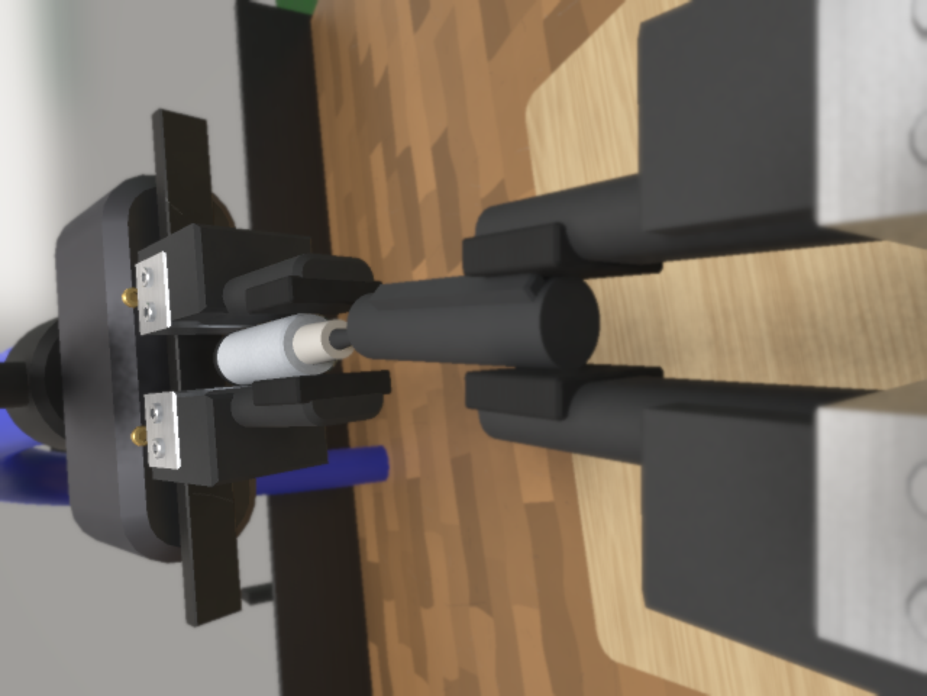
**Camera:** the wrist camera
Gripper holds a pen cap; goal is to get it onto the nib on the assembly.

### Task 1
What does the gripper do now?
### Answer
Tilt the pen cap's back end 6° up in the image, pivoting on its leading end. Shift the pen cap 1 mm down in the image and 3 mm toward the camera. Then guide it straight on.
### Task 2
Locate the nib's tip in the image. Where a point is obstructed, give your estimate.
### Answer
(358, 335)
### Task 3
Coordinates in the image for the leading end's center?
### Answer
(374, 326)
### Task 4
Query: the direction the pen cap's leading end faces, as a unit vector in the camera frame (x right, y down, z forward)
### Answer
[-0.66, -0.02, 0.76]
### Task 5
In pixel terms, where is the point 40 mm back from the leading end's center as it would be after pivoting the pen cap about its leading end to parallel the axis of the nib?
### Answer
(532, 292)
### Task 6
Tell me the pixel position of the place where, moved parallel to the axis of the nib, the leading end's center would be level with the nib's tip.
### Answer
(371, 326)
